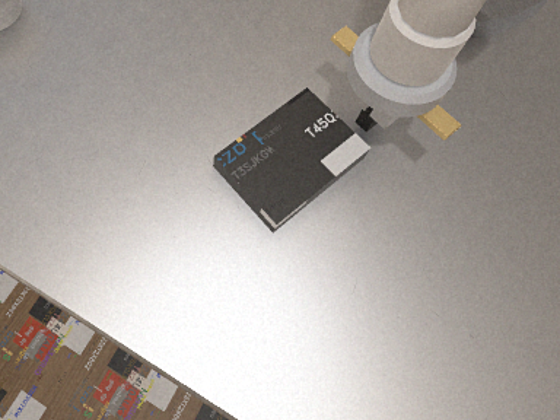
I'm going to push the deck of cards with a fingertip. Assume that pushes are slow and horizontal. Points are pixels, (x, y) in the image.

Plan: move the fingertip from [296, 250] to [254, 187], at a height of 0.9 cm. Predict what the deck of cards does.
It slides, and turns clockwise by about 30° (seen from above).
